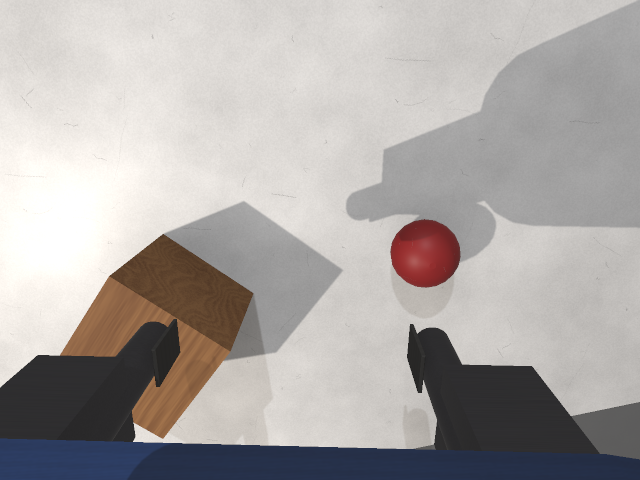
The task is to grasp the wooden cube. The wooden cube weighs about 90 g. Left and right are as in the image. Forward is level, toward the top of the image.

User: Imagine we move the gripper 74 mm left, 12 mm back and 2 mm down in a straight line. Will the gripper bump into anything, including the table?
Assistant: No.
